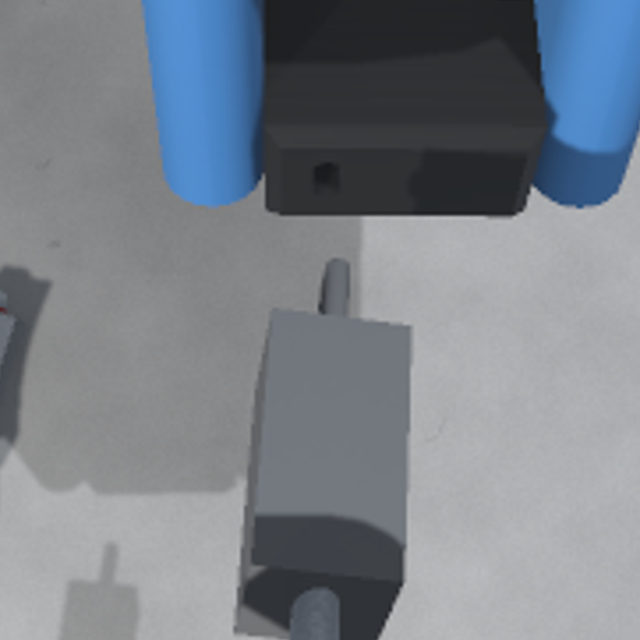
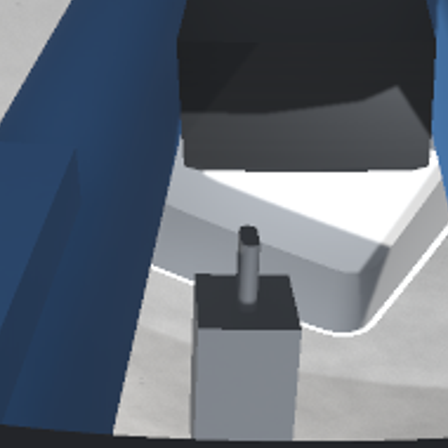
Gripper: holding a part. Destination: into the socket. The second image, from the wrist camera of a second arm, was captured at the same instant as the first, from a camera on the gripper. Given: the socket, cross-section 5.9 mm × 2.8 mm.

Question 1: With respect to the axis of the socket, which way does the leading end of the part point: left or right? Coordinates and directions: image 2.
right
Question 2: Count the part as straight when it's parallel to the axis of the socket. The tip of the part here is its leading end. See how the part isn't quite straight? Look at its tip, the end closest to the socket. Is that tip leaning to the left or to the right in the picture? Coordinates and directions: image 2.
Right
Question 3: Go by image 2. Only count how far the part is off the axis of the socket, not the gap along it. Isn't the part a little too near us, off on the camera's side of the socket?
Yes
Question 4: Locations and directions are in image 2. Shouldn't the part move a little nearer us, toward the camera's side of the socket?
No
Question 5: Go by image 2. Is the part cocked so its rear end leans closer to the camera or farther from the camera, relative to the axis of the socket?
closer
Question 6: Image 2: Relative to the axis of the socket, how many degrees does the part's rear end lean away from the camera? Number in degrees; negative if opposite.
-10
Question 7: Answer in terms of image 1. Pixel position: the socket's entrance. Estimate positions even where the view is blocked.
(327, 180)
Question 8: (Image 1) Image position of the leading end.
(335, 276)
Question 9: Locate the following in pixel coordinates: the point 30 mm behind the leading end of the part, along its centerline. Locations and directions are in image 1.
(316, 594)
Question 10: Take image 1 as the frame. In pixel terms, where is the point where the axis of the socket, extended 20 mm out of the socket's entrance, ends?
(331, 385)
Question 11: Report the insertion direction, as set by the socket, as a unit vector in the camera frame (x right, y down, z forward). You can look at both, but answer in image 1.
[0.01, -0.95, 0.30]
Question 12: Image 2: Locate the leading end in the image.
(249, 235)
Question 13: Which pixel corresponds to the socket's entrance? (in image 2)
(243, 143)
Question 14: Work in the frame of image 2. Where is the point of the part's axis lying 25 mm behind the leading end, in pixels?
(239, 412)
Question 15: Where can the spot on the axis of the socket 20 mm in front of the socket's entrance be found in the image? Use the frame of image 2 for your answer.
(248, 283)
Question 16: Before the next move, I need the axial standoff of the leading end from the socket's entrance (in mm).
11 mm
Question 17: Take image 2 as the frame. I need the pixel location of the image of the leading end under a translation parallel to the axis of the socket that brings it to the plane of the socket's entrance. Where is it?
(246, 155)
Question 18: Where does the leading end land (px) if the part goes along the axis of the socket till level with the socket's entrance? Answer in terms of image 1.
(332, 166)
